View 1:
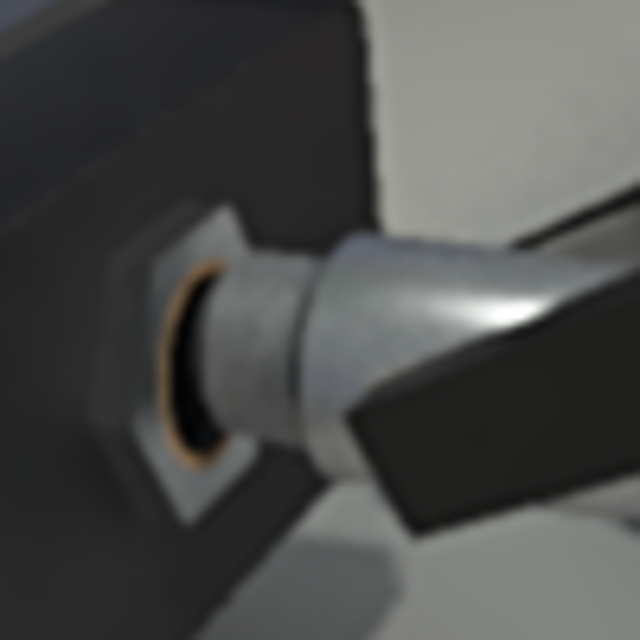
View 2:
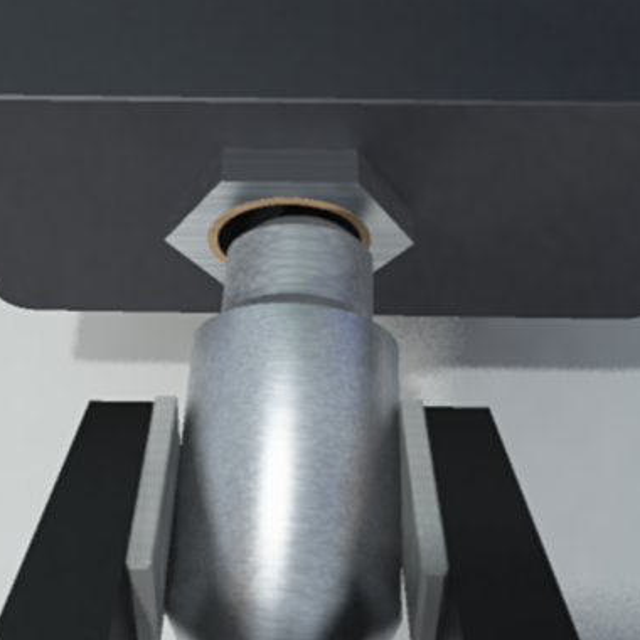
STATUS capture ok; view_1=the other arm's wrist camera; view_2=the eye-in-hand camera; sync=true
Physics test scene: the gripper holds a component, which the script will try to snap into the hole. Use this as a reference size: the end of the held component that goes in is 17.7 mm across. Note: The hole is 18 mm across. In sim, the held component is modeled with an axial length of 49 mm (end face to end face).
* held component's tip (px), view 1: (223, 341)
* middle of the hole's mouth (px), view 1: (207, 365)
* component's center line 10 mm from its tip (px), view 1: (317, 353)
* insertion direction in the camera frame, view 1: [-0.95, -0.13, 0.30]
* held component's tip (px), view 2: (300, 242)
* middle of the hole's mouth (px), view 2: (289, 241)
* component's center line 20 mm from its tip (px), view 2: (292, 399)
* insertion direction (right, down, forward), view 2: [0.02, -0.83, 0.55]
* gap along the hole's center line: 1 mm
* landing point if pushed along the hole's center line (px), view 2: (300, 233)
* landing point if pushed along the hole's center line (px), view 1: (211, 340)

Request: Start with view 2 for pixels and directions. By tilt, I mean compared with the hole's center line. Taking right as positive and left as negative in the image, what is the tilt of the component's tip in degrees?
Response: 2°

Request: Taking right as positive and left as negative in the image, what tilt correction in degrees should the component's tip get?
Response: -2°

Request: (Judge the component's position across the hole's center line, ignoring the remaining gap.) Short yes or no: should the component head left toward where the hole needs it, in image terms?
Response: Yes

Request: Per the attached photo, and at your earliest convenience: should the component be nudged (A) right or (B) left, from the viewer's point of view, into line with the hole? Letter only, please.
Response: B

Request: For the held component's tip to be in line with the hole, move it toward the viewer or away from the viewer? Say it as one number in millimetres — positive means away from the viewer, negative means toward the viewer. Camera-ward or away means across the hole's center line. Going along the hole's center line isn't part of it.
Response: 2

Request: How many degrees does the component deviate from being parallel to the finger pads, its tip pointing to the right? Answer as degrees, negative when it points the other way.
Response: 2

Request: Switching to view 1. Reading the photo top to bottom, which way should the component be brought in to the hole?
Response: Toward the bottom

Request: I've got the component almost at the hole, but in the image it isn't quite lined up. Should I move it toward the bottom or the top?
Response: bottom
